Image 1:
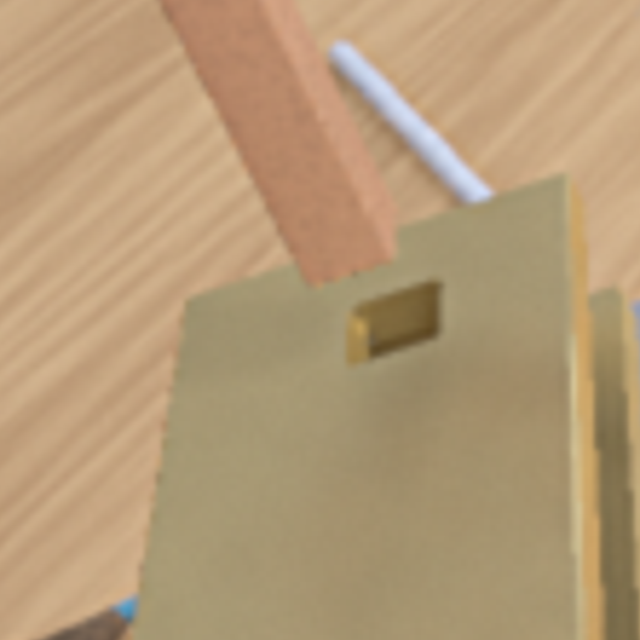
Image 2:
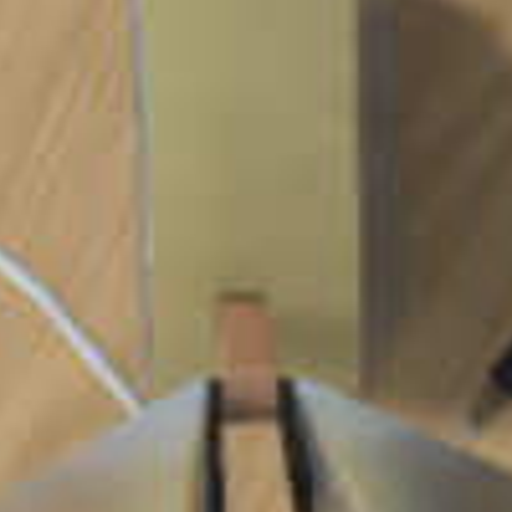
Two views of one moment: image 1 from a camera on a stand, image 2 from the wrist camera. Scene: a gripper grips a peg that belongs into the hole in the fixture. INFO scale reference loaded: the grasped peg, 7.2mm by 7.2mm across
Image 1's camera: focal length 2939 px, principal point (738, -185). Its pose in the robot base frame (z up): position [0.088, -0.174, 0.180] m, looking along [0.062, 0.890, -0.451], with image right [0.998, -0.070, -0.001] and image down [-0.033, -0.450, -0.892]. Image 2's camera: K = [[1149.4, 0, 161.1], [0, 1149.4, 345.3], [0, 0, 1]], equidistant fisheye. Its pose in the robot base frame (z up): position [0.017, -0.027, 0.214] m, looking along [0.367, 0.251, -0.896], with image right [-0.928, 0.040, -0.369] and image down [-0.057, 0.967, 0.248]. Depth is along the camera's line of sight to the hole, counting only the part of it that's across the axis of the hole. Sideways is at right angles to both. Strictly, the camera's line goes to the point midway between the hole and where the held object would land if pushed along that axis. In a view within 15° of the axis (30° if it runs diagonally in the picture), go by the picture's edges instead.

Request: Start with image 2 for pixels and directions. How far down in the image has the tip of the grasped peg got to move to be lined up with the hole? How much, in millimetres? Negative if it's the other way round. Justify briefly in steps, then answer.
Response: Tip at (243, 322), hole at (242, 317)
Gap along the axis ≈ 8.2 mm
Pushed straight in, it lands at (242, 311)
Its miss has a component of 6.5 px up in the image
Scale that way ≈ 5.94 px/mm
Offset = 6.5 / 5.94 = 1.1 mm
=> 1.1

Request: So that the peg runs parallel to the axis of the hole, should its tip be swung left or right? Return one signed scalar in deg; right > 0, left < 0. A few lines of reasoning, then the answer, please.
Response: Tip at (243, 322)
30 mm back along its center line: (249, 376)
If it were straight, that would be at (249, 376)
The difference has a component of 0.0 px right
At about 7.58 px/mm, that's 0.0 / 7.58 = 0.0 mm
Its back end leans asin(0.0 / 30) = 0° that way
=> 0

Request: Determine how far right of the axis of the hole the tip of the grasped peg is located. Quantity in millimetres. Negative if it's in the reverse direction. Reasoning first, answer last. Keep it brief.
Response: Tip at (243, 322), hole at (242, 317)
Gap along the axis ≈ 8.2 mm
Pushed straight in, it lands at (242, 311)
Its miss has a component of 0.8 px left
Scale that way ≈ 6.09 px/mm
Offset = 0.8 / 6.09 = 0.1 mm
=> -0.1
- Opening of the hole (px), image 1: (394, 322)
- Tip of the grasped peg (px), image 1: (354, 250)
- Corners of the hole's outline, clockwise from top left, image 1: (348, 307), (442, 275), (440, 337), (343, 369)
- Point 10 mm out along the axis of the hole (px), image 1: (344, 224)
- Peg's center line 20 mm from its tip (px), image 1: (250, 44)
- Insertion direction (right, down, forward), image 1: [0.33, 0.83, 0.45]
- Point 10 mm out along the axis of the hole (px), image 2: (244, 332)
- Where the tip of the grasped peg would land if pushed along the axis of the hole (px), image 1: (394, 330)
